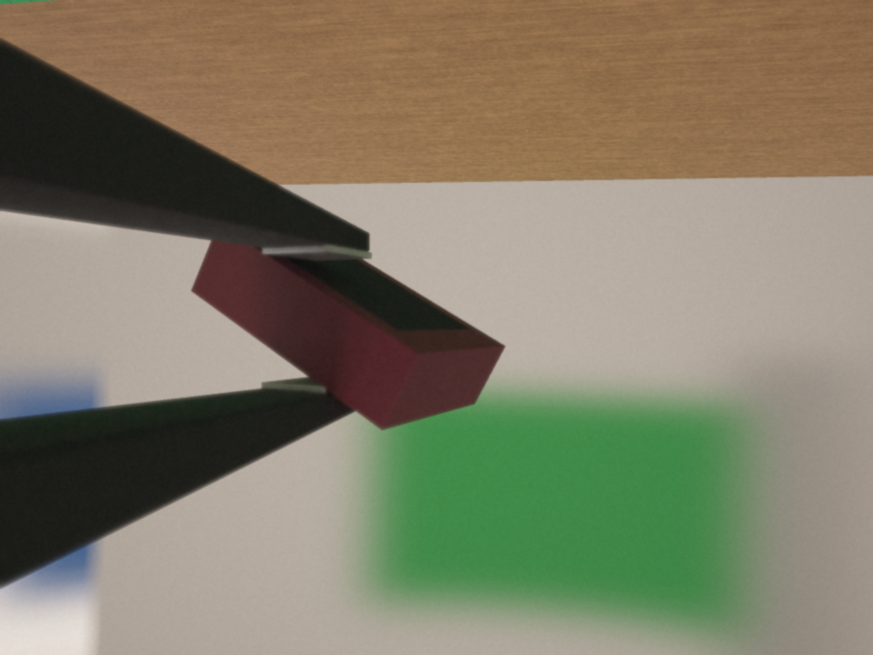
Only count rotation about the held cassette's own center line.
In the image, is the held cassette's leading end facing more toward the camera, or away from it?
away
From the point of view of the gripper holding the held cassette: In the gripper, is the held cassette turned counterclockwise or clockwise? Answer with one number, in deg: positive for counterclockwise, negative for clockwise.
-28
